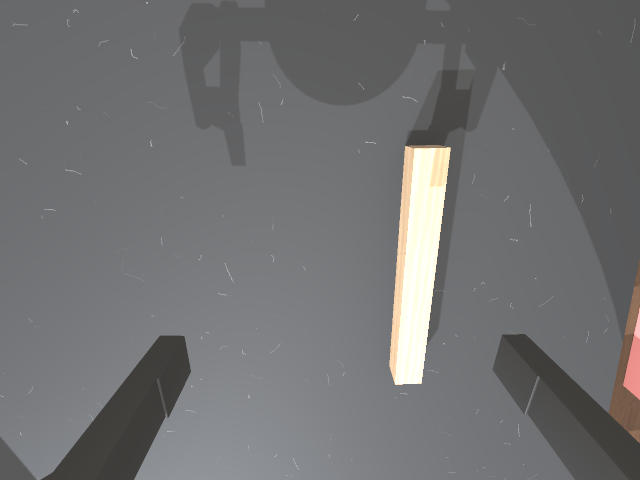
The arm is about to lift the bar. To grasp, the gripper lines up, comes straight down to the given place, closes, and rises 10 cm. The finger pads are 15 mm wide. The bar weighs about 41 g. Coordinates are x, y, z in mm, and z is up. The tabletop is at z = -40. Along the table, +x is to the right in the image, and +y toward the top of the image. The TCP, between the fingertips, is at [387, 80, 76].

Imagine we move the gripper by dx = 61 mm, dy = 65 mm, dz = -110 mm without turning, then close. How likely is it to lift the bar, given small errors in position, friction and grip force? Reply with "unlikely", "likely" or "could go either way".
could go either way
